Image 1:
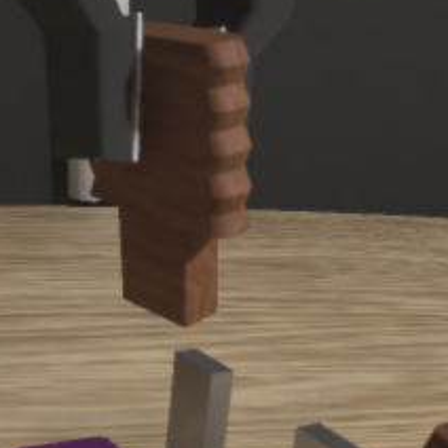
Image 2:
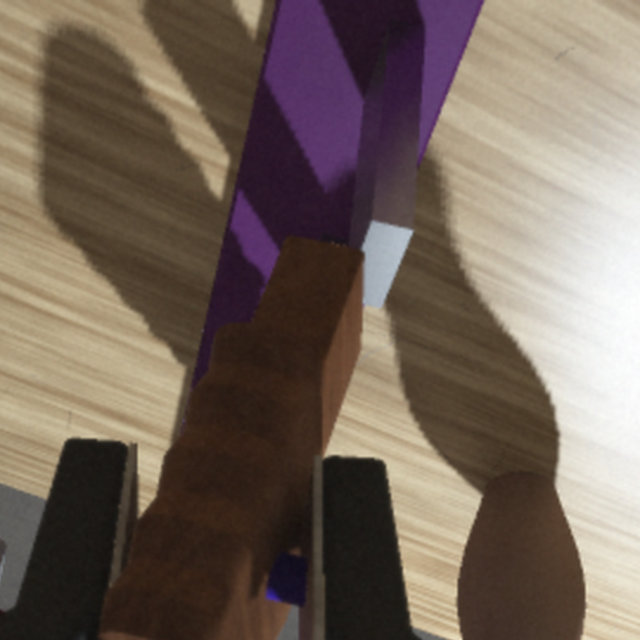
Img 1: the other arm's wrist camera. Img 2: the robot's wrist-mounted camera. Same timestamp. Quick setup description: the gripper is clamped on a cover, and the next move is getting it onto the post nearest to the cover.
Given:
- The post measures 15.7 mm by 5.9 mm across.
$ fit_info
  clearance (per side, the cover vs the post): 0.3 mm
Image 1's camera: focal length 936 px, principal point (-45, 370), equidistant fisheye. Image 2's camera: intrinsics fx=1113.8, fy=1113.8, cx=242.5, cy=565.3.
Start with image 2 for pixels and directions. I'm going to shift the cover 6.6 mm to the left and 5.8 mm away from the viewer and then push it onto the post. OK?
No. That move goes the wrong way. Tilt the cover's tail end 11 degrees to the right and 5 degrees toward the viewer, pivoting on its leading end. Turn it 14 degrees clockwise, as seen from its tail end. Shift the cover 6.6 mm to the right and 5.8 mm away from the viewer. Then slide it straight on.
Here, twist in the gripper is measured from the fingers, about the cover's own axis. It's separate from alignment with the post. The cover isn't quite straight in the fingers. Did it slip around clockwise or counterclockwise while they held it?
It slipped around counterclockwise, 7 degrees.
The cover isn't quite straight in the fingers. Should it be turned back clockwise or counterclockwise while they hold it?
It should be turned back clockwise, 7 degrees.
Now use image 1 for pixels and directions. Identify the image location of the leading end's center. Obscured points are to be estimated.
(169, 305)
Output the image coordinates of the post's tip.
(203, 360)
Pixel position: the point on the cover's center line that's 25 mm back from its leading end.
(166, 199)
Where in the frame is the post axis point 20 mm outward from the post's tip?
(211, 274)
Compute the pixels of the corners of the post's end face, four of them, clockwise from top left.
(174, 350), (196, 348), (234, 370), (211, 373)
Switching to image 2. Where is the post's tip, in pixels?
(376, 266)
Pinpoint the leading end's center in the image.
(325, 294)
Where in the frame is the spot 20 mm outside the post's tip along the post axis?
(367, 372)
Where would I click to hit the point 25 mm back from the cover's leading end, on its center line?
(269, 445)
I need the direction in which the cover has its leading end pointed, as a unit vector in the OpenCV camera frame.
[0.31, -0.85, 0.42]
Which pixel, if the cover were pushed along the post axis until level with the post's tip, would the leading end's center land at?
(333, 231)
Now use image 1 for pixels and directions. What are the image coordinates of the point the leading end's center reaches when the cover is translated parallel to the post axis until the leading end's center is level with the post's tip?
(165, 357)
